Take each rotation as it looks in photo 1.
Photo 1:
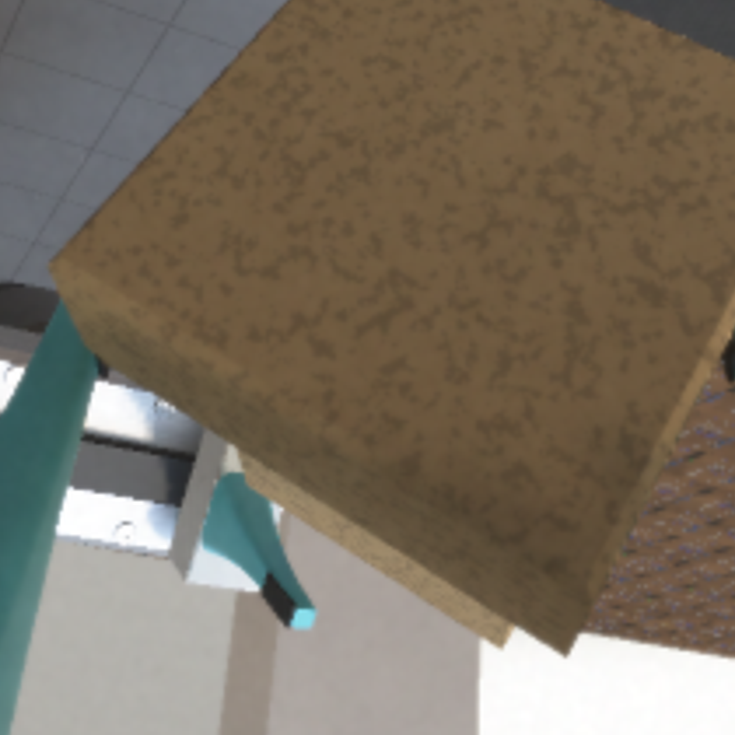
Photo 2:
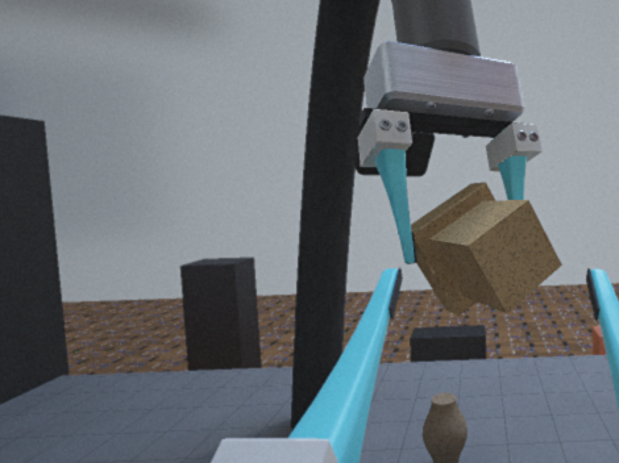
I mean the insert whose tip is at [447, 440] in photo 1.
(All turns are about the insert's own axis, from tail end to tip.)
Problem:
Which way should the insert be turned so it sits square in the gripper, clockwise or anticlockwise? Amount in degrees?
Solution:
32° anticlockwise

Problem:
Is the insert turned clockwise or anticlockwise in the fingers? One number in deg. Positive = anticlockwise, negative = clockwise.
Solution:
-32
